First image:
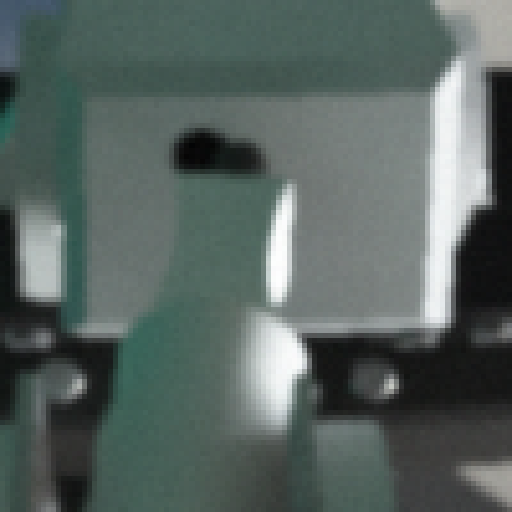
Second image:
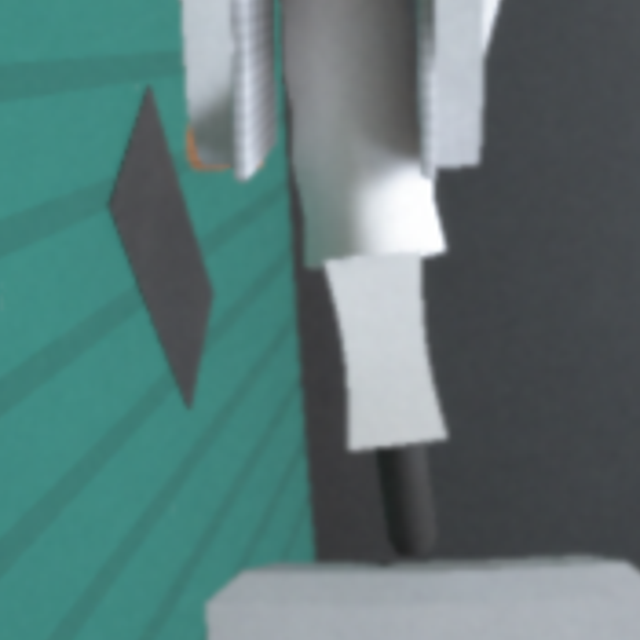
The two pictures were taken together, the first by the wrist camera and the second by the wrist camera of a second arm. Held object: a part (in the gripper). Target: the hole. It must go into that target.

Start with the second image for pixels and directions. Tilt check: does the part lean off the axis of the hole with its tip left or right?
Right
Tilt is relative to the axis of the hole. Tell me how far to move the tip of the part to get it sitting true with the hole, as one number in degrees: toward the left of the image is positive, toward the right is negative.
7°
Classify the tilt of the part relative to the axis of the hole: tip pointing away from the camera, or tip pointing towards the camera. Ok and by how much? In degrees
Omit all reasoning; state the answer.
Away, 10°
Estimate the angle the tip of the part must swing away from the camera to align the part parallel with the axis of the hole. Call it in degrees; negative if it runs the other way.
-10
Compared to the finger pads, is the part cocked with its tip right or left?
Right
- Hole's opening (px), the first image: (201, 156)
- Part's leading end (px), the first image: (242, 154)
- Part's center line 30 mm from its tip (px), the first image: (199, 443)
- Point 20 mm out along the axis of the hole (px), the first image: (206, 288)
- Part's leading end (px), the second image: (414, 552)
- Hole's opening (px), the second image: (377, 565)
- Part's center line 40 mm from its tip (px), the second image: (349, 52)
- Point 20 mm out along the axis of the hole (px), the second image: (373, 314)
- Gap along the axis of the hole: 0.9 mm
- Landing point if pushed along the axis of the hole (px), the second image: (415, 564)
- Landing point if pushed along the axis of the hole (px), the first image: (242, 149)
